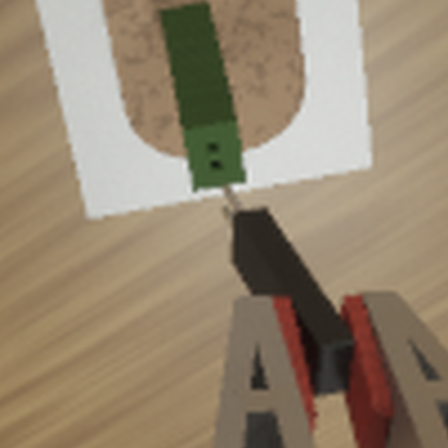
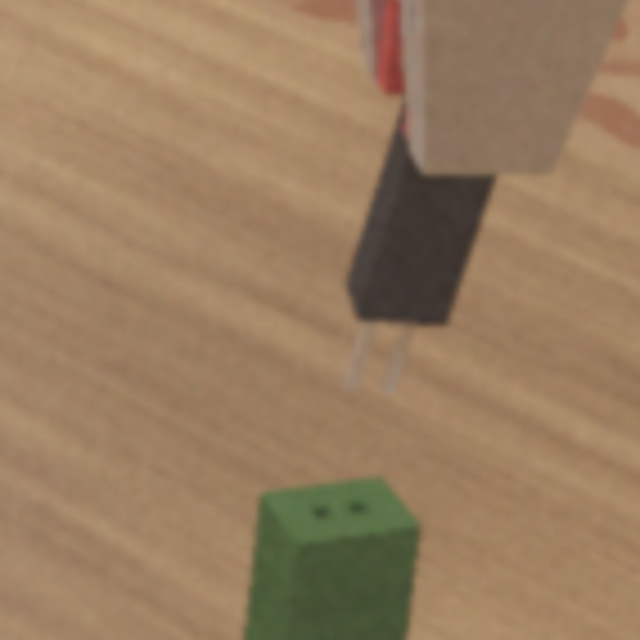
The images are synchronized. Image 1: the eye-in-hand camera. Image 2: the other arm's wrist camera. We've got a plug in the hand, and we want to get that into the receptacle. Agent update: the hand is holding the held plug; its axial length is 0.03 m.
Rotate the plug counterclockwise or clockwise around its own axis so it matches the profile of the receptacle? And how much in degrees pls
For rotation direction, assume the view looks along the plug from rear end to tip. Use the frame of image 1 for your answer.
Hard to tell from this view: probably between 1 degree clockwise and 29 degrees counterclockwise. A closer look or another angle would help.

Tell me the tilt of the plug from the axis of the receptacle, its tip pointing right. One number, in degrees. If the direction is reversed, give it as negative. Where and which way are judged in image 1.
-13

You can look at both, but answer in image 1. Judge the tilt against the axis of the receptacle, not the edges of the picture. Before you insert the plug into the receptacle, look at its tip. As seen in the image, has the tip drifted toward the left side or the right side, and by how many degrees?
The left side, 13 degrees

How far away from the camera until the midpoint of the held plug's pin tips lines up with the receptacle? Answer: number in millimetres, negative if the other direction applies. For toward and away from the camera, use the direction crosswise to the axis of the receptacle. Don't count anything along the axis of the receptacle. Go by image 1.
+1

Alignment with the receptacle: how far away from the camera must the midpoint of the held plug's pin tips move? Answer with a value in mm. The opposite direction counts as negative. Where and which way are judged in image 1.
+1

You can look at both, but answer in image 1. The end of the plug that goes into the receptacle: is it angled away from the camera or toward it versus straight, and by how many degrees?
Away from the camera, 3°

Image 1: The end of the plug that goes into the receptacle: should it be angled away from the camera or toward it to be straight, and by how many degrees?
Toward the camera, 3°

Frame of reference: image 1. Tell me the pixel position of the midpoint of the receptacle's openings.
(215, 156)

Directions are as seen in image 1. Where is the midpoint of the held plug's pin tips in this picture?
(225, 198)

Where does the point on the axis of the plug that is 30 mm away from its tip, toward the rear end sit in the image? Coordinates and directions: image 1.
(335, 369)

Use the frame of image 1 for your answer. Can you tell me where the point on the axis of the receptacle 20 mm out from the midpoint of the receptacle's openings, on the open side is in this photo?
(239, 275)

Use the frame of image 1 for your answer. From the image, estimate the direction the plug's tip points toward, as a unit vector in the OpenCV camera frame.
[-0.25, -0.48, 0.84]

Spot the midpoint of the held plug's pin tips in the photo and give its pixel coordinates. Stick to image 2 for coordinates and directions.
(368, 388)

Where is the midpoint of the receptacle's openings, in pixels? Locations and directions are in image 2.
(340, 509)

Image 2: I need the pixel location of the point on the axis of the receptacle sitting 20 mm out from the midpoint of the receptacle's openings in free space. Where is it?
(372, 232)

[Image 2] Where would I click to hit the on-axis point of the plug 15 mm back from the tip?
(427, 206)

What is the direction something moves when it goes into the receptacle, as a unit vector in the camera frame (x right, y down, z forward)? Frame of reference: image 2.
[-0.09, 0.96, 0.27]

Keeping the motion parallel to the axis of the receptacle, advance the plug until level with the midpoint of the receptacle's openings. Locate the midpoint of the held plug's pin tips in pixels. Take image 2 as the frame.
(354, 508)

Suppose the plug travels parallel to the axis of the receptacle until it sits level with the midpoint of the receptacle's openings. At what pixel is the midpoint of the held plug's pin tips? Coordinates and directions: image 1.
(214, 150)
